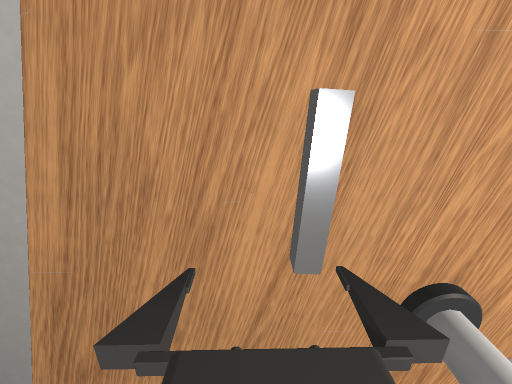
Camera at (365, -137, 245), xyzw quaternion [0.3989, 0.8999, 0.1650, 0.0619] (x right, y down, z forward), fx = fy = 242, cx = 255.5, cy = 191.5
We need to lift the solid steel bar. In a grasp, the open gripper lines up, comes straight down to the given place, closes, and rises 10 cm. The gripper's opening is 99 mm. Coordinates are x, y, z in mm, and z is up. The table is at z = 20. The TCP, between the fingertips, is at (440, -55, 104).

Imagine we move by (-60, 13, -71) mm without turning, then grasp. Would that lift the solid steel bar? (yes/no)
yes

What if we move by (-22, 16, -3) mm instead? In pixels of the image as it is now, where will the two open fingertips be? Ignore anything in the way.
(233, 260) and (371, 258)

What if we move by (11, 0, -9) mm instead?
(188, 272) and (320, 270)

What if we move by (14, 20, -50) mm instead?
(215, 256) and (321, 254)

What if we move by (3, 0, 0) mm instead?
(192, 272) and (332, 271)
